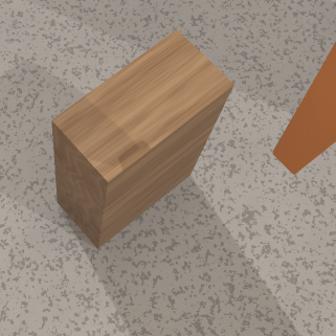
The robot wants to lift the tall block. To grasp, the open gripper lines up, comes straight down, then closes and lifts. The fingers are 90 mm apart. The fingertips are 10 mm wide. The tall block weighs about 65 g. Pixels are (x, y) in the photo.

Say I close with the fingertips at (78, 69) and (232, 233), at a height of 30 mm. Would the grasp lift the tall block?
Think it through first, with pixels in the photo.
Way in: clear.
The fingers overlap it by 45 mm from their tips.
Width at the pads: 26 mm
Once gripped, the pads press on it head-on.
Weight: about 65 g
Center of mass: (132, 152), 10 mm horizontally from the middle of where it's gripped
The pads can hold that.
Answer: Yes
